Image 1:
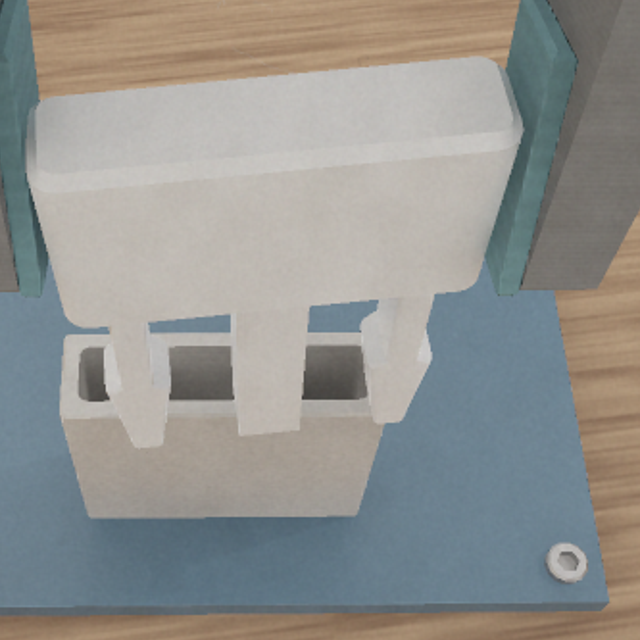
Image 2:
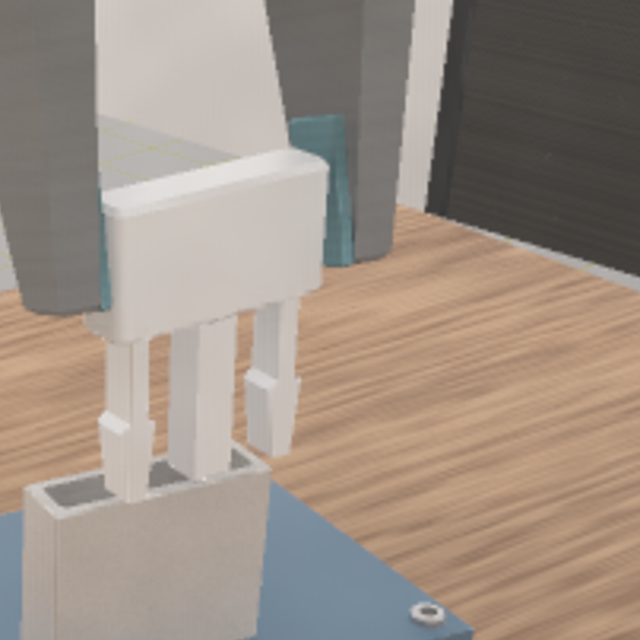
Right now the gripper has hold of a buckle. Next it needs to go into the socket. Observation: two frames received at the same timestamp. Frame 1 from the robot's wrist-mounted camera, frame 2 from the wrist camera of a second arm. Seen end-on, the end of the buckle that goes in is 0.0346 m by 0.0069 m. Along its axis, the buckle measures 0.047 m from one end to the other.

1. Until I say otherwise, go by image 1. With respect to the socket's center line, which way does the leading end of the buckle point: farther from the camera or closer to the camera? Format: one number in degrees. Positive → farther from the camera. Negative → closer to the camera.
-1.0

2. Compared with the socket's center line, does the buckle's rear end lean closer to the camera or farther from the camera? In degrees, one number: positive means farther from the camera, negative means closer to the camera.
1.0

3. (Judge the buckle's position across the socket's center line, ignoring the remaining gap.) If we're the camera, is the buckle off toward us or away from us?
toward us

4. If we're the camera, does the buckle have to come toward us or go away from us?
away from us

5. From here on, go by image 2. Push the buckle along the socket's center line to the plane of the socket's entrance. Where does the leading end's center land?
[197, 488]

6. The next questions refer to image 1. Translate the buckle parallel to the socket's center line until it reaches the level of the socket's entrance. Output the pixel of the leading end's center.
[264, 421]

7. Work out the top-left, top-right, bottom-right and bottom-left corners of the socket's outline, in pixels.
[80, 347], [366, 345], [370, 399], [77, 401]

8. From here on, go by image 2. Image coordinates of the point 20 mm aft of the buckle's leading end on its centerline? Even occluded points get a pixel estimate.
[202, 352]

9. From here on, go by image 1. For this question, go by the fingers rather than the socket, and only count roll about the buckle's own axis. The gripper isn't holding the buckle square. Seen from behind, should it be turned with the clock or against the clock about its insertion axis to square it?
It should be turned with the clock.

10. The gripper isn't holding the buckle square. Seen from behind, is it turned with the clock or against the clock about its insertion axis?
It's turned against the clock.

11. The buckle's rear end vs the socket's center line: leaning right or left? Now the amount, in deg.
1.7° left

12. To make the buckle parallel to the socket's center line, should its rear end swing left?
no

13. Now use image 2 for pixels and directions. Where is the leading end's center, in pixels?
[198, 469]

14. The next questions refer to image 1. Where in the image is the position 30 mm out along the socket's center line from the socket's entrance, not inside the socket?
[225, 219]

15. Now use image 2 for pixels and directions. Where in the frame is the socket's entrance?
[148, 476]

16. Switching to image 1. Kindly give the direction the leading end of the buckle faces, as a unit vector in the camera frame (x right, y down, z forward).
[0.03, 0.47, 0.88]

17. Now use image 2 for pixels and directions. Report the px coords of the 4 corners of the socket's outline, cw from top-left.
[40, 488], [229, 445], [255, 464], [62, 508]

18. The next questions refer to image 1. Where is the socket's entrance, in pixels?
[223, 372]

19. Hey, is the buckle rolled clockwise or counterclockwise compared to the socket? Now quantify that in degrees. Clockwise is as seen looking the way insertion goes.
5.2° counterclockwise

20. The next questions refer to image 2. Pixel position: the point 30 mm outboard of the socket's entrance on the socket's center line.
[159, 301]

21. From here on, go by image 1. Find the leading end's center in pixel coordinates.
[265, 408]

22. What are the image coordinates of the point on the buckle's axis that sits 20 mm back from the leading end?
[267, 312]

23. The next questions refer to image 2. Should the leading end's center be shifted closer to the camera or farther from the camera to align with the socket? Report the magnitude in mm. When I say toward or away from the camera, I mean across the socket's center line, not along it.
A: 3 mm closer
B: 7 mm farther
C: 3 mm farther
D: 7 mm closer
C

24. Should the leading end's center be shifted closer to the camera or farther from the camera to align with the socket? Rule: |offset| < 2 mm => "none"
farther
